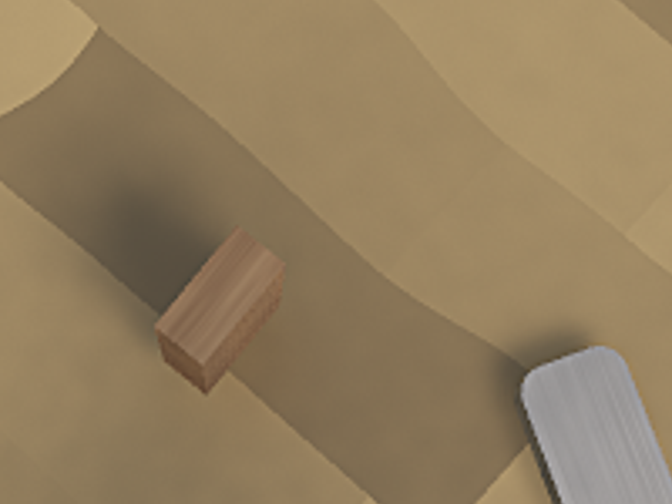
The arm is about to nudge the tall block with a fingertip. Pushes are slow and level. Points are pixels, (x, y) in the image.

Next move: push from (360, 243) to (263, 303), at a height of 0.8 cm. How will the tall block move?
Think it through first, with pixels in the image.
In the image, it goes mostly left.
The center of mass is at (221, 315). Projected to the push's height, it's at (221, 329).
The push's line passes through the center of mass.
Pushing left, through the center of mass, slides it with almost no turn.
Answer: It slides along with almost no turn.
